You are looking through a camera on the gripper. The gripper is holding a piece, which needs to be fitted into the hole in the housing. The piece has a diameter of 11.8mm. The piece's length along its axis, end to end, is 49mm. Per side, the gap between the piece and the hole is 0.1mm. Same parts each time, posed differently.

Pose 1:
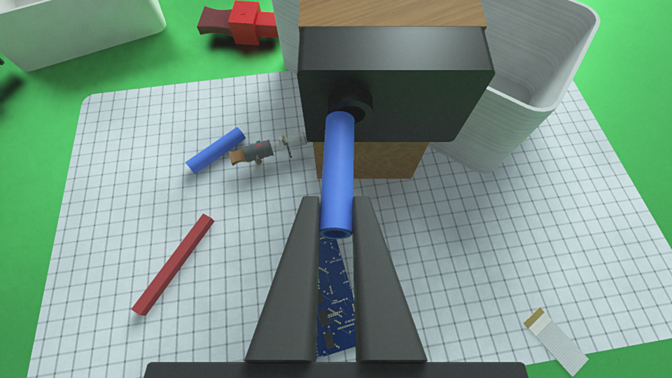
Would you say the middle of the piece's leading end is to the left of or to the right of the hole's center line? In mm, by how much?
Left, 4.3 mm
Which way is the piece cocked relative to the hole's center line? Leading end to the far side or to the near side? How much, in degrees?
Far side, 3°
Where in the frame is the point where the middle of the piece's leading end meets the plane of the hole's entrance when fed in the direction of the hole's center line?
(340, 118)
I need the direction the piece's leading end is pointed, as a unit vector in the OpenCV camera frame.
[0.04, -0.89, 0.45]

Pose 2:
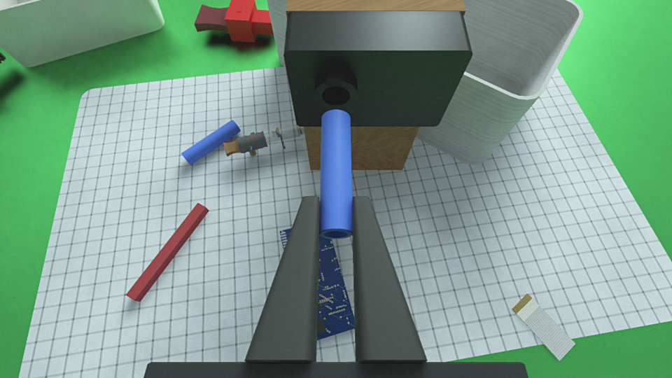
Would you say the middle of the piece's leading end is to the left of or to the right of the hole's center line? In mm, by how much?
0.0 mm
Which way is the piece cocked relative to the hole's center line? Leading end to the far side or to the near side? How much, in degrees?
0°
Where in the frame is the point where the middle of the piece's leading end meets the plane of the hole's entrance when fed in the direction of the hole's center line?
(335, 96)
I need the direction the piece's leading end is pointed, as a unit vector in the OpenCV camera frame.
[0.00, -0.91, 0.42]

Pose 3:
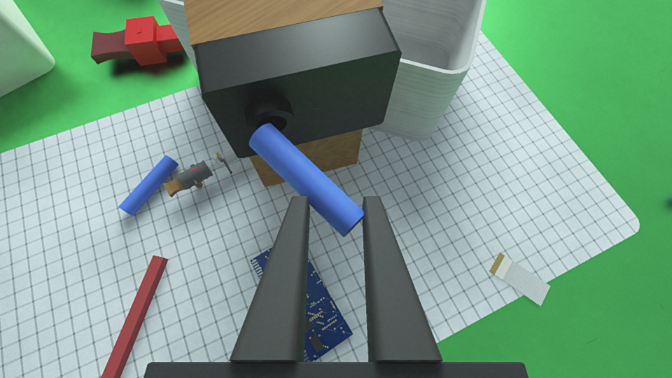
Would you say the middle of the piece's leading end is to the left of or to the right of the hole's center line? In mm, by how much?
Left, 4.9 mm
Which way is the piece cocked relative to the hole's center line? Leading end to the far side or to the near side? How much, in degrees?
Near side, 5°
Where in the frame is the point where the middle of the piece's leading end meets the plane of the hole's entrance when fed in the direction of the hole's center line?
(258, 125)
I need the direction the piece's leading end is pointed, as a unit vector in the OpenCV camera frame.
[-0.72, -0.68, 0.15]

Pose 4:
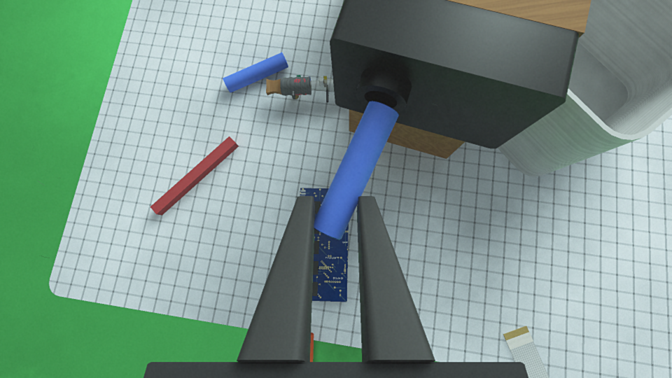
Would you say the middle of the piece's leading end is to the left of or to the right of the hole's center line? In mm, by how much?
Right, 2.0 mm
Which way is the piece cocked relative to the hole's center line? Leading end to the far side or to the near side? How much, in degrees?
Near side, 9°
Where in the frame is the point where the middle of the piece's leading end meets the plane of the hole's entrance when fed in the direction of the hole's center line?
(385, 103)
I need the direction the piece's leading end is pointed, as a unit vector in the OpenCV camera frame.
[0.42, -0.91, -0.01]

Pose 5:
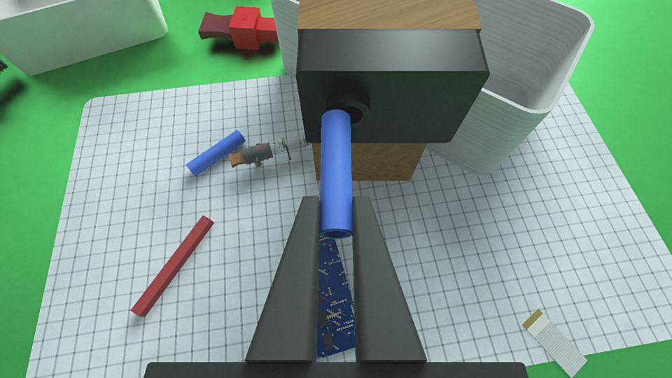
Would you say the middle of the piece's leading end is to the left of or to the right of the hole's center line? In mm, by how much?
Left, 5.2 mm
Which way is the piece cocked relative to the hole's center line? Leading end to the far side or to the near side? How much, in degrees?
0°
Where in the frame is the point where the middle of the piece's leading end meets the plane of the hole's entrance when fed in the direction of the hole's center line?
(336, 114)
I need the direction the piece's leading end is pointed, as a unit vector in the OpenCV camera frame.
[0.00, -0.91, 0.42]

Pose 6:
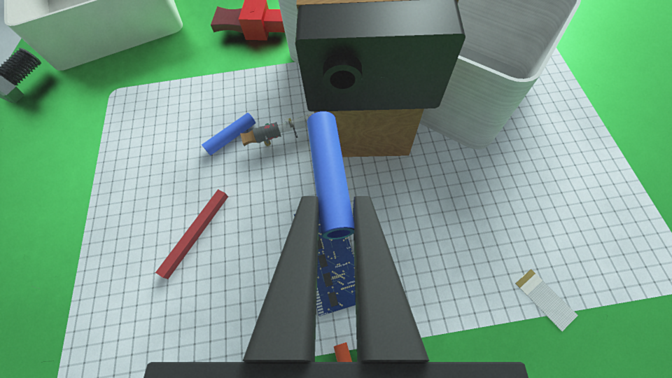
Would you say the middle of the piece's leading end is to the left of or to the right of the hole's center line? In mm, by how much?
Left, 9.4 mm
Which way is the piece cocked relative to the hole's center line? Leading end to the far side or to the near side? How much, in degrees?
Far side, 2°
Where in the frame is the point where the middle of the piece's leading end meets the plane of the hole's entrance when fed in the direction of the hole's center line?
(322, 67)
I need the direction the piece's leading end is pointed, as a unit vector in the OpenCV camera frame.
[-0.14, -0.89, 0.44]
